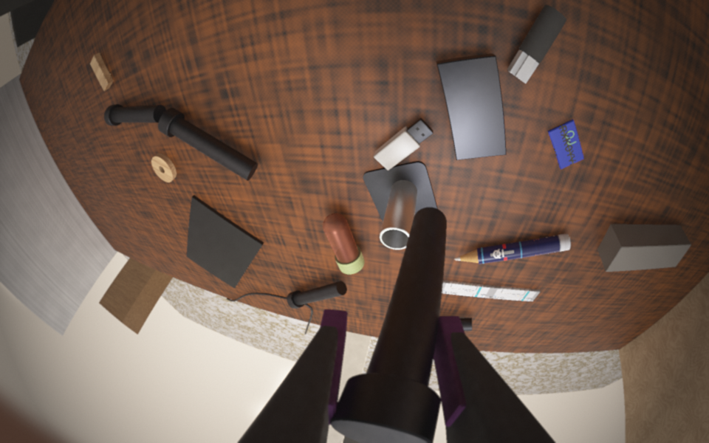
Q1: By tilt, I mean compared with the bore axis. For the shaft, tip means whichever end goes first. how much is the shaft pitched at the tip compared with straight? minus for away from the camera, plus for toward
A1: -13°
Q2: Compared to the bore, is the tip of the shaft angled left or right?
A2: Right.
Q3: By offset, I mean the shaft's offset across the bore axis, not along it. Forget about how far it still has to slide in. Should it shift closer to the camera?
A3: No
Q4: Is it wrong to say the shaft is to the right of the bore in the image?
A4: No
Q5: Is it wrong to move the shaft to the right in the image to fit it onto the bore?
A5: Yes
